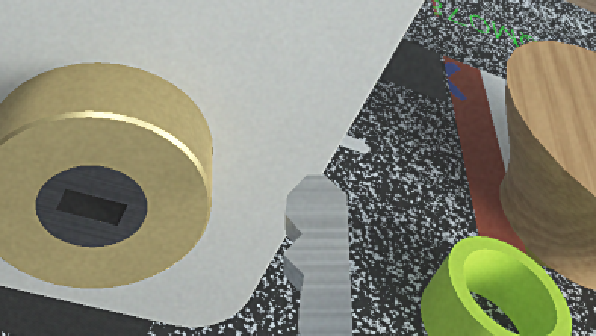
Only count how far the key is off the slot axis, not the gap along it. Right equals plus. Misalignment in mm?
24.3 mm

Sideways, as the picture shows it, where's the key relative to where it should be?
Too far right

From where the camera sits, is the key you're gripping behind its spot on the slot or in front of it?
In front

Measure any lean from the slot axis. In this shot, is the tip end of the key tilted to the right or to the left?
It's tilted to the right.

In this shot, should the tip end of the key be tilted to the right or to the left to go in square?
It should be tilted to the left.

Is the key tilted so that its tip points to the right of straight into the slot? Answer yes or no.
yes

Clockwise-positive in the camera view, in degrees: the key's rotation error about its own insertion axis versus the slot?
-25°

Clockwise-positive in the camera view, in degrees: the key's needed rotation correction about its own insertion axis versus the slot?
25°

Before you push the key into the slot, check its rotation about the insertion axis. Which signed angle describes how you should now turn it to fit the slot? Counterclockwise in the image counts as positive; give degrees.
-25°
